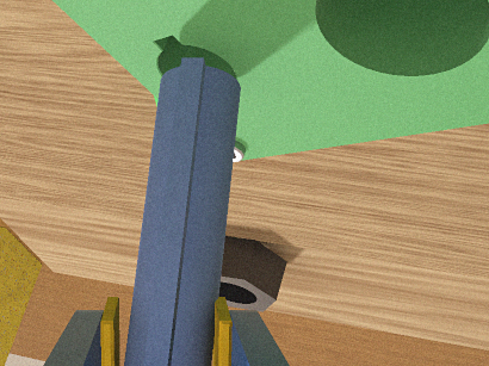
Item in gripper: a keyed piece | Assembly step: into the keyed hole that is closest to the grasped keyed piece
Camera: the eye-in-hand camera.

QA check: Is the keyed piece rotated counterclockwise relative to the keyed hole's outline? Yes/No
No
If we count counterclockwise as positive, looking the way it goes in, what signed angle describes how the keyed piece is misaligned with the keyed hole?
-32°
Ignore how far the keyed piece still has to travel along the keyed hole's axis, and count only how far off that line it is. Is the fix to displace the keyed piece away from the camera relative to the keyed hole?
Yes
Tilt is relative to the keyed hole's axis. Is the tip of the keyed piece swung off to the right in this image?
No.
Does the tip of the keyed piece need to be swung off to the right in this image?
Yes.
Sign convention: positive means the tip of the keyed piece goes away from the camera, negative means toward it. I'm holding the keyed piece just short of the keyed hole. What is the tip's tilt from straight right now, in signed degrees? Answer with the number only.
-4
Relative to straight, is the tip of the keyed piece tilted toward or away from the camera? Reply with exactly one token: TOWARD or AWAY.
TOWARD
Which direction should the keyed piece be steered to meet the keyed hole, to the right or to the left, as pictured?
It should be steered to the left.
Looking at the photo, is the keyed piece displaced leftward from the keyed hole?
No
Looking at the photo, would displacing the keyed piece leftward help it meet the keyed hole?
Yes
